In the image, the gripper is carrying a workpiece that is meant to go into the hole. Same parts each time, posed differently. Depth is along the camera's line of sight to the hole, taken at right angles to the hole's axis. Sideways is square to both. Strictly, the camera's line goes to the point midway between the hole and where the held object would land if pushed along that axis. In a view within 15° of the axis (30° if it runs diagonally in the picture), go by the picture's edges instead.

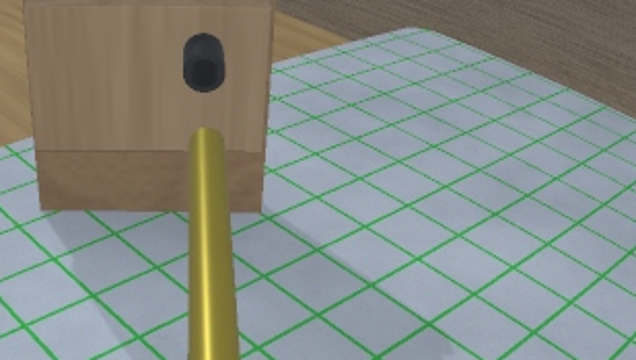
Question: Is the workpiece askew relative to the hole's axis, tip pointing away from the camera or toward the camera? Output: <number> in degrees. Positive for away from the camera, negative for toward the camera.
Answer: 0.0

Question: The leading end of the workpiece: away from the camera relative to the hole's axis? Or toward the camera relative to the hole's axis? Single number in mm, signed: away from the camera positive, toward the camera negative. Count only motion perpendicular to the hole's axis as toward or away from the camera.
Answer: 0

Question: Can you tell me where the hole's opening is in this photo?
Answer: x=204, y=73

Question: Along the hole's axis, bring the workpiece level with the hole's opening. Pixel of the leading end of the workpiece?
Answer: x=204, y=73

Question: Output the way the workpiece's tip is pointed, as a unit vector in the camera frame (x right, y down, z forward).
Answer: [0.00, -0.60, 0.80]

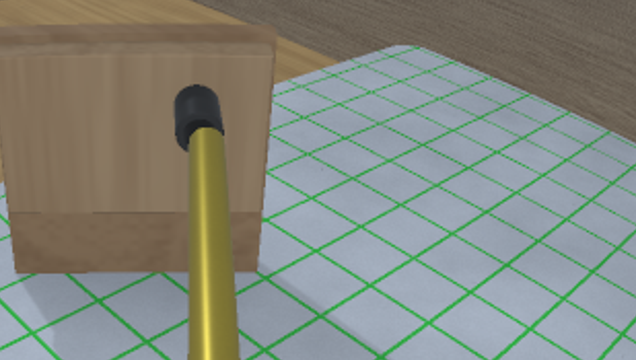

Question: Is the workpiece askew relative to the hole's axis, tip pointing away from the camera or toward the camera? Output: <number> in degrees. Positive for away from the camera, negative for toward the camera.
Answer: 0.9

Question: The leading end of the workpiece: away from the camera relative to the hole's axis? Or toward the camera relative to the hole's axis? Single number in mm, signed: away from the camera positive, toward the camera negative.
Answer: -3

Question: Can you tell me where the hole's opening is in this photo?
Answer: x=199, y=134

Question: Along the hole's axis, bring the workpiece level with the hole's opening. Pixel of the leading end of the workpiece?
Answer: x=204, y=123

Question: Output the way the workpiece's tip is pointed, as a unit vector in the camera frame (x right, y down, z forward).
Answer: [0.00, -0.60, 0.80]

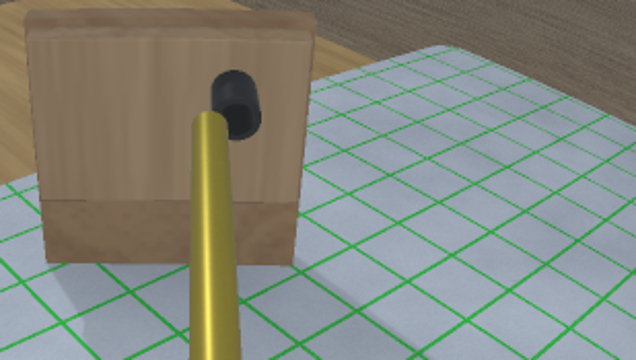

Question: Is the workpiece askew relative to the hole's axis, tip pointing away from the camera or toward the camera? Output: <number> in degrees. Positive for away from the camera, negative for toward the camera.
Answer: -2.6

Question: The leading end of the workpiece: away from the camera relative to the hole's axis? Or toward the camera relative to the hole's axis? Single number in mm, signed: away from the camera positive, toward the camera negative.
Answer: -3

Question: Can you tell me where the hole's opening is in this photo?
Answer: x=236, y=119

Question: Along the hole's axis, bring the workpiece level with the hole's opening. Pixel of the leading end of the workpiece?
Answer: x=208, y=112

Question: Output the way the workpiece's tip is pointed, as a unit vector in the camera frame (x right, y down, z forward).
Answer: [0.00, -0.64, 0.77]

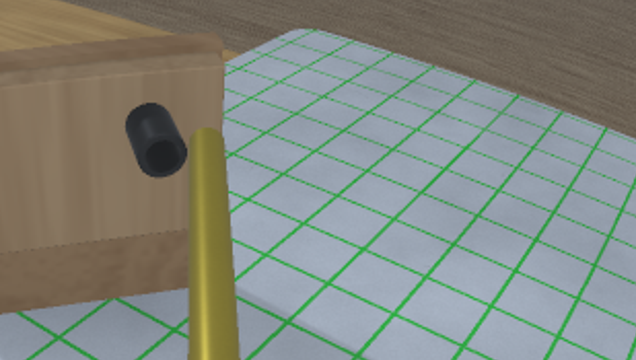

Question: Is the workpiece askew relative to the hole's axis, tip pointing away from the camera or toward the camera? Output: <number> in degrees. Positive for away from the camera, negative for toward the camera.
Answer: 6.6

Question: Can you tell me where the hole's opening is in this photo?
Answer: x=162, y=156

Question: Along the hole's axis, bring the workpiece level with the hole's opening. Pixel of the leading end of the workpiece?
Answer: x=205, y=141

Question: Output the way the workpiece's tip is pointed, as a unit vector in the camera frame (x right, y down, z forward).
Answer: [0.00, -0.60, 0.80]

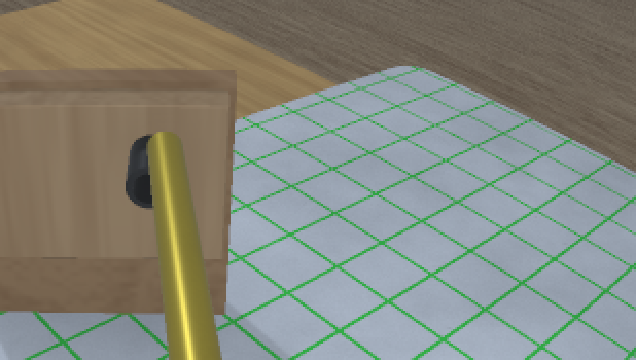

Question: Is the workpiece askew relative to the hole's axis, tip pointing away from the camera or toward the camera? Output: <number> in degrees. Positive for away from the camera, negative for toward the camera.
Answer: 2.0

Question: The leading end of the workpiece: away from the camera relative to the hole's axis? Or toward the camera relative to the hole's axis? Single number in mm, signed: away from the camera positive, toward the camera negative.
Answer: -12

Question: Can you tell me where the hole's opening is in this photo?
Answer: x=149, y=189

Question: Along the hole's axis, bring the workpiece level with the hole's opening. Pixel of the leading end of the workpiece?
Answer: x=165, y=145

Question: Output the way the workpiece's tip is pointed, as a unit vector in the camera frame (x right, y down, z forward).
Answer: [-0.10, -0.59, 0.80]

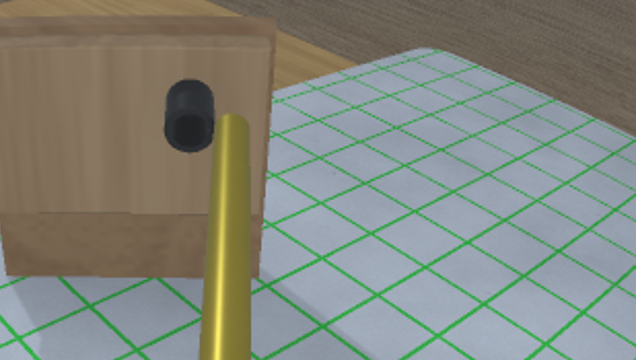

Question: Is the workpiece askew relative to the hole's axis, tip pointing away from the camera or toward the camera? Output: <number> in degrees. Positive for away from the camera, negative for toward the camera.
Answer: -2.1

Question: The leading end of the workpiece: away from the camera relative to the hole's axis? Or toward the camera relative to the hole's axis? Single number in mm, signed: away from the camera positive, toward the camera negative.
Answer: 0

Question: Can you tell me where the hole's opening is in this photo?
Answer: x=189, y=130

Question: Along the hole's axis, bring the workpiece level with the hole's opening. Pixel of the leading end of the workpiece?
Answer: x=231, y=128

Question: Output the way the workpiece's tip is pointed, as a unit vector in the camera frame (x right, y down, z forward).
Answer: [0.05, -0.63, 0.77]

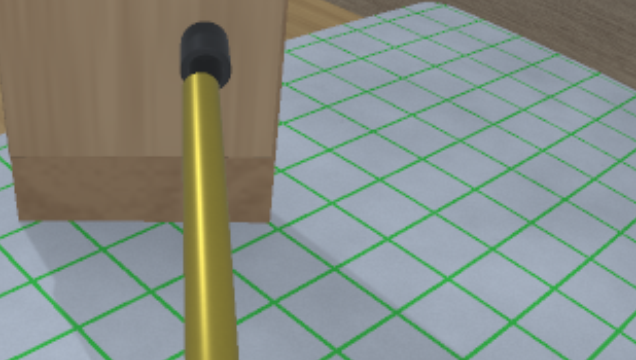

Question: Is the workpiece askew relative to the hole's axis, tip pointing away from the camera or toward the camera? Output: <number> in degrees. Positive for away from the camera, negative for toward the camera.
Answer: -6.1

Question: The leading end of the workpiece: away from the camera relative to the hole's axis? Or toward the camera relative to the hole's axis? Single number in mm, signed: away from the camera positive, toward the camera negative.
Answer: 0

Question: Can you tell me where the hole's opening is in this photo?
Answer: x=205, y=71

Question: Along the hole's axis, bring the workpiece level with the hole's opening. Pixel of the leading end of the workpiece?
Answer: x=199, y=70

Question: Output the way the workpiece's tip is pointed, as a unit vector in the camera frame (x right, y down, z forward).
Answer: [-0.02, -0.72, 0.70]
